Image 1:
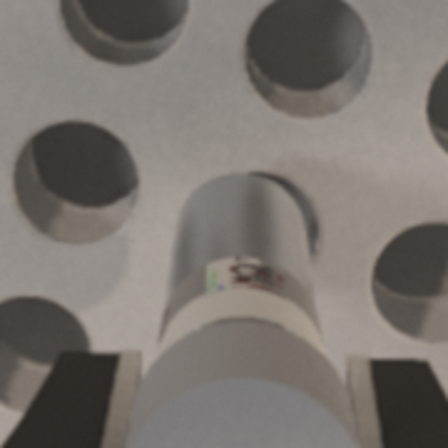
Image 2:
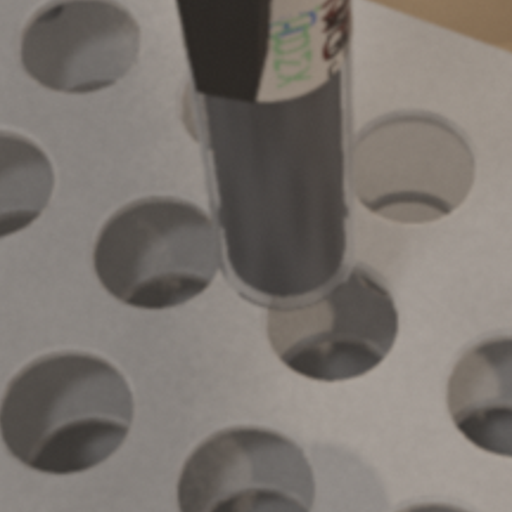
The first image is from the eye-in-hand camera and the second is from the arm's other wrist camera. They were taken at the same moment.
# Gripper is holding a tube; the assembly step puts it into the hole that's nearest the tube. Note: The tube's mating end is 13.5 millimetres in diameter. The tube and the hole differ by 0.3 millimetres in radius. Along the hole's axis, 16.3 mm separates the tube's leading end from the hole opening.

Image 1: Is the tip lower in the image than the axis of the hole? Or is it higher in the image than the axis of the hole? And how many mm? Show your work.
Tip at [239, 235], hole at [255, 234]
Gap along the axis ≈ 16.3 mm
Pushed straight in, it lands at [240, 200]
Its miss has a component of 33.9 px up in the image
Scale that way ≈ 8.84 px/mm
Offset = 33.9 / 8.84 = 3.8 mm
Answer: 3.8 mm higher
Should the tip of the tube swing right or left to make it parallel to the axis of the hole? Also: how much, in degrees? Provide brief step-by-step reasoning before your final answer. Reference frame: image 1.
Tip at [239, 235]
50 mm back along its center line: [241, 387]
If it were straight, that would be at [233, 389]
The difference has a component of 8.1 px right
At about 13.03 px/mm, that's 8.1 / 13.03 = 0.6 mm
Its tail end leans asin(0.6 / 50) = 1° that way, so its tip points left
Answer: 1° right
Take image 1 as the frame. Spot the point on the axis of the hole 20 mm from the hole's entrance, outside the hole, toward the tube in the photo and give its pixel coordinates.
[255, 281]
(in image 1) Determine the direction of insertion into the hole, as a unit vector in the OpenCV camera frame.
[0.00, -0.27, 0.96]
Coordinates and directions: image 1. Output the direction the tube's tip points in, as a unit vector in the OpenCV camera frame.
[-0.01, -0.27, 0.96]
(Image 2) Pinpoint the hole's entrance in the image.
[332, 319]
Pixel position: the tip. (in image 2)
[286, 253]
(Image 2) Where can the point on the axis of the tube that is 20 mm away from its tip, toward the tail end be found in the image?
[276, 140]
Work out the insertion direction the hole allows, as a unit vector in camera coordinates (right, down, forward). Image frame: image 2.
[0.01, 0.44, 0.90]
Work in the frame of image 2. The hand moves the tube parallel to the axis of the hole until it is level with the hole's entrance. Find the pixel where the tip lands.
[293, 328]
